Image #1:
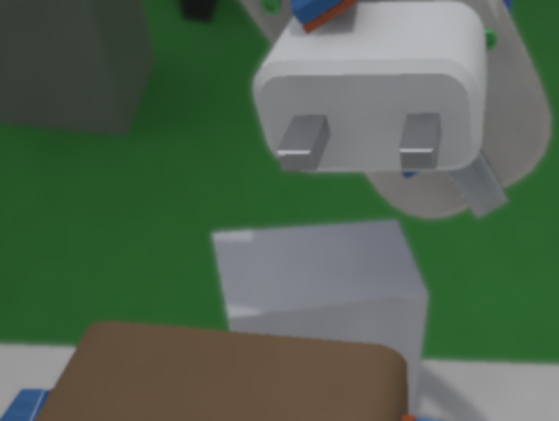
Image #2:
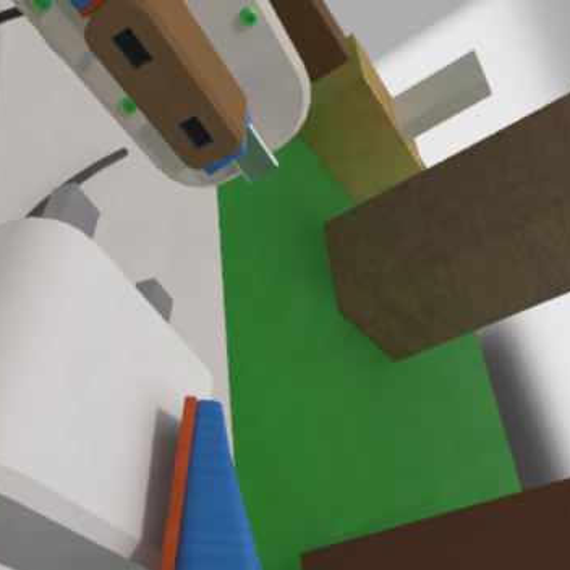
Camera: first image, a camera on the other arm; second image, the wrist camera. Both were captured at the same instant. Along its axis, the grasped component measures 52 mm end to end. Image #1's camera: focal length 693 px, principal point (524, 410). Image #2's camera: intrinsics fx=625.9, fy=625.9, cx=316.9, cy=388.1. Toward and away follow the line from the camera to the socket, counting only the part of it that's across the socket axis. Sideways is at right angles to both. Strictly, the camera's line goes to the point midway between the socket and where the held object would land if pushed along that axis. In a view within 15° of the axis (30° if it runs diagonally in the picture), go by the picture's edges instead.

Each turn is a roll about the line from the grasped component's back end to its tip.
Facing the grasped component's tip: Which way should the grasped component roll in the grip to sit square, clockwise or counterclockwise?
counterclockwise
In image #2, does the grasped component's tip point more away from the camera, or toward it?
away
